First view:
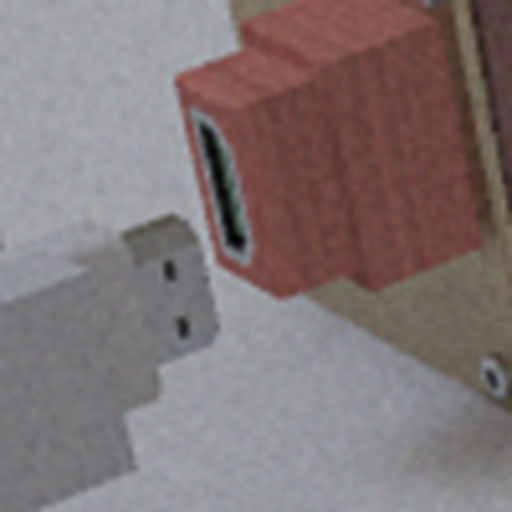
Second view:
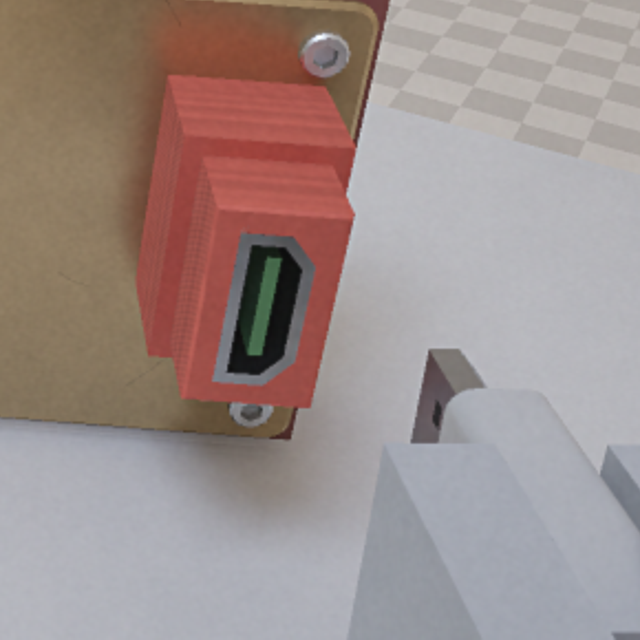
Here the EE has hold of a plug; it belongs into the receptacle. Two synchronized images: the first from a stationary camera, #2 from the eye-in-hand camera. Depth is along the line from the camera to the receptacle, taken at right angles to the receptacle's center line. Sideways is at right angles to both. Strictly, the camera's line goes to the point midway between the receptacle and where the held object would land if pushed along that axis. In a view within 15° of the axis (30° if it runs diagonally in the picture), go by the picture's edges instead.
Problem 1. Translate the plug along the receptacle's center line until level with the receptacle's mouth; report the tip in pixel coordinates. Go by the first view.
x=296, y=241

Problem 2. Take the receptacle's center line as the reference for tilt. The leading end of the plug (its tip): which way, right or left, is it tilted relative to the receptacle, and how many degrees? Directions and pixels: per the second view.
Left, 3.7°

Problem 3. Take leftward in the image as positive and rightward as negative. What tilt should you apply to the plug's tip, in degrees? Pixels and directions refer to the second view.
-3.7°

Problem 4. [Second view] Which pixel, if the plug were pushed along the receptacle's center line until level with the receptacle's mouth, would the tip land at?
x=404, y=337

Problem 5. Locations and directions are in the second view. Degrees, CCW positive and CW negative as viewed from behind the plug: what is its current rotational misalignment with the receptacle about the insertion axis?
2.7°

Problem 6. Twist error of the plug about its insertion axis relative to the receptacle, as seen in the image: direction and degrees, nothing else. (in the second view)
counterclockwise 2.7°

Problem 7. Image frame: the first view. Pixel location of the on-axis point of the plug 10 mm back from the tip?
x=117, y=312

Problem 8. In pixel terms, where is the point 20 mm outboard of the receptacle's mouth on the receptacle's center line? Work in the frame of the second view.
x=308, y=448

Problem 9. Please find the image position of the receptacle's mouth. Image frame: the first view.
x=225, y=190

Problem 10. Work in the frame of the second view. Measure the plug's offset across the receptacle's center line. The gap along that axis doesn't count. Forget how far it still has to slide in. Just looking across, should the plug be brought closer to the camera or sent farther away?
closer

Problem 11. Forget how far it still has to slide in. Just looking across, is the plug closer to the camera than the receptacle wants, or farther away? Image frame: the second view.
farther away

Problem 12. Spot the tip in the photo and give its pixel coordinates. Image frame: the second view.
x=439, y=414

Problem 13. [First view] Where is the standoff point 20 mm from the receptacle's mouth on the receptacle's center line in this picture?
x=59, y=255

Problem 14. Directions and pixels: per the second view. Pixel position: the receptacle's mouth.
x=265, y=312

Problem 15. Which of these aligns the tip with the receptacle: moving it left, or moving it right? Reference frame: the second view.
left

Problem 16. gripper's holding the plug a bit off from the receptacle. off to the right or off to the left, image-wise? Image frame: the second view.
to the right

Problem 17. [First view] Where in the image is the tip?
x=199, y=280

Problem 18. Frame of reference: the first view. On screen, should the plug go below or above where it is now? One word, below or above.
above
